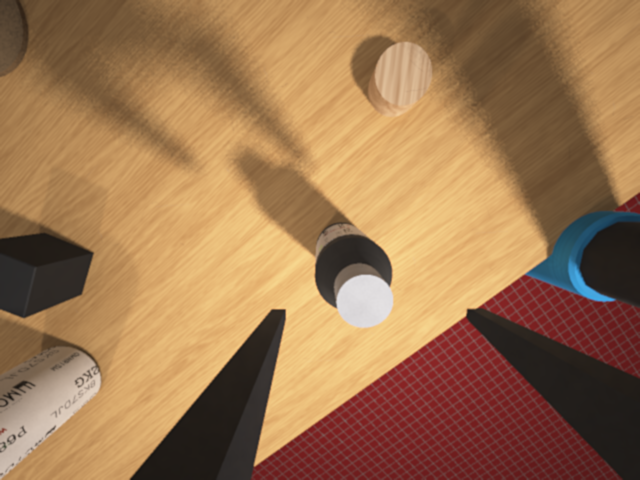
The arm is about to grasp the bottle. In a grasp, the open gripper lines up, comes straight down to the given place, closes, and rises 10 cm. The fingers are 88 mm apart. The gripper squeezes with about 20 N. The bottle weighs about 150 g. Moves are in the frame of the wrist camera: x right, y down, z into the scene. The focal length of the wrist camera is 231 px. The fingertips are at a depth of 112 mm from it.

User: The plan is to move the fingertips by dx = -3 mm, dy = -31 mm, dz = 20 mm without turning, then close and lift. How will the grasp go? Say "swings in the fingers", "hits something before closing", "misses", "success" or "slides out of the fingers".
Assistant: misses

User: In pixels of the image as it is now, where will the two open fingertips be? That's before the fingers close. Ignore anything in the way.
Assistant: [285, 247] and [438, 247]

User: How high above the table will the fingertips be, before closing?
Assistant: 105 mm

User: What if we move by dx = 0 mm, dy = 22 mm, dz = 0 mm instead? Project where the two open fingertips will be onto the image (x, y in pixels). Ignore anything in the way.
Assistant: [285, 359] and [466, 358]

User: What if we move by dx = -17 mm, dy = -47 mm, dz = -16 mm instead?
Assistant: [240, 212] and [450, 211]

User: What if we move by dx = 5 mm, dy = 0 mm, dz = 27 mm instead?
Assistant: [300, 298] and [446, 297]

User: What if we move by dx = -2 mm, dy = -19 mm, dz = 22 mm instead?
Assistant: [288, 268] and [439, 267]
